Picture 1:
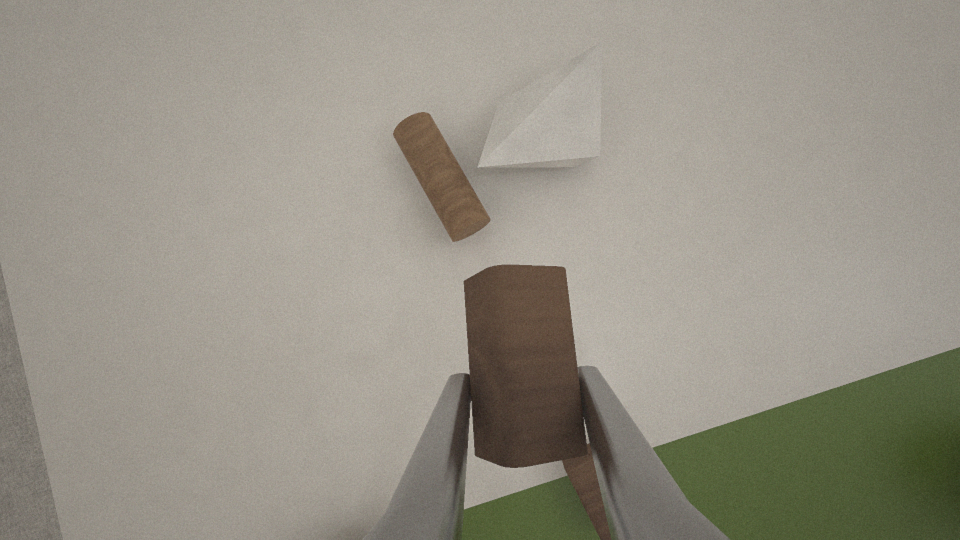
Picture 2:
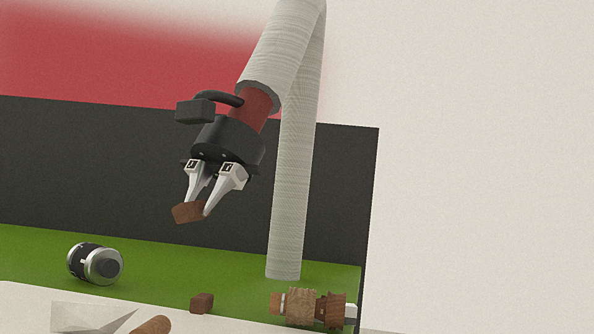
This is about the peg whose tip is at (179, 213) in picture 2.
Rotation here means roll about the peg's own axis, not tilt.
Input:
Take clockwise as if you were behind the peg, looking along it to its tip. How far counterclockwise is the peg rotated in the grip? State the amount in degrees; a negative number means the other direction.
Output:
-30
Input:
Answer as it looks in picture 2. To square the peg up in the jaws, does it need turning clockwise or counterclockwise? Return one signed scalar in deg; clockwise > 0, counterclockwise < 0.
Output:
+30
